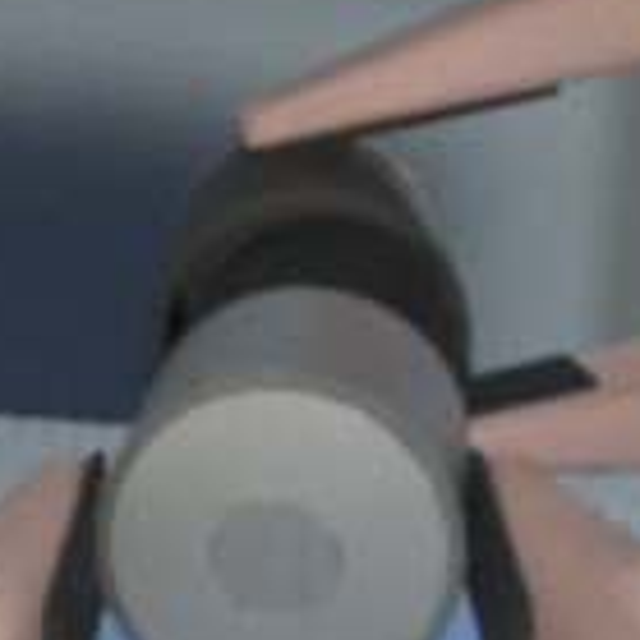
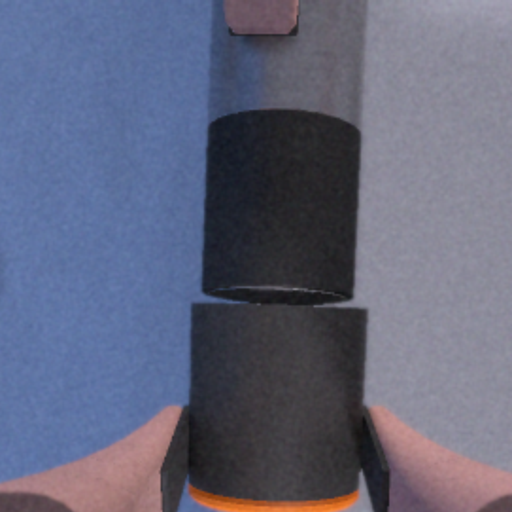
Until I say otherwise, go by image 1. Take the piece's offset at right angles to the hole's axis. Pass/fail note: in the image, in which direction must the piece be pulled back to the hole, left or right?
Left
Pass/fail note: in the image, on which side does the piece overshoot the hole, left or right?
Right
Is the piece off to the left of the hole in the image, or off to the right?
It's off to the right.
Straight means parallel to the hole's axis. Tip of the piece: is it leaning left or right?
Right.
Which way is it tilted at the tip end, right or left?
right
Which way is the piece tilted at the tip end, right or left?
Right
